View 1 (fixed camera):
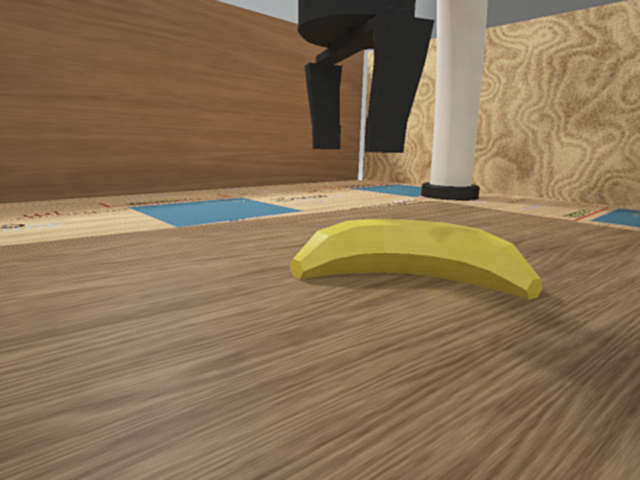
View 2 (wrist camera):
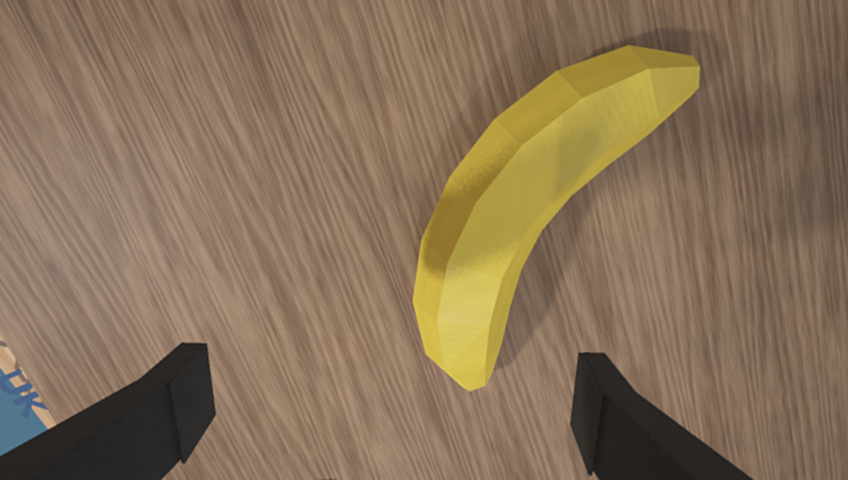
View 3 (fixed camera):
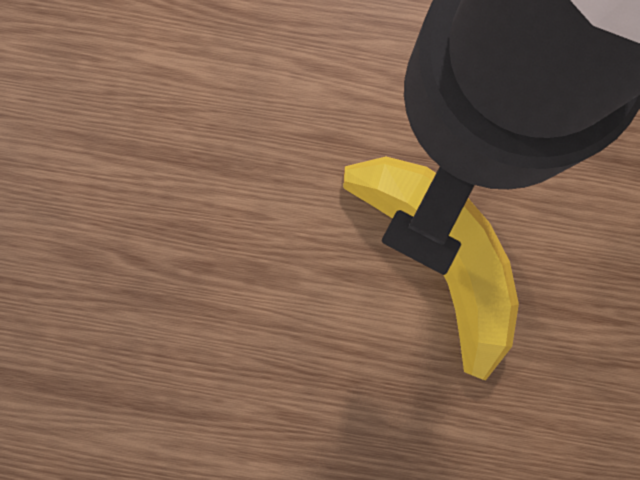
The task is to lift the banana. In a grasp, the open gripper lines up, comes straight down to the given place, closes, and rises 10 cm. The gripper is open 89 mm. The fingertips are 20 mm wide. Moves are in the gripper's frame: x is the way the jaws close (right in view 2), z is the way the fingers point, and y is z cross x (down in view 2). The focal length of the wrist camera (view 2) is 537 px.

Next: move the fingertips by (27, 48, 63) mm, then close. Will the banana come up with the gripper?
No

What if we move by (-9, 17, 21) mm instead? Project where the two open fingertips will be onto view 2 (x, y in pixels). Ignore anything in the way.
(216, 389) and (518, 397)

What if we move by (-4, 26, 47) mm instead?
(262, 368) and (520, 374)
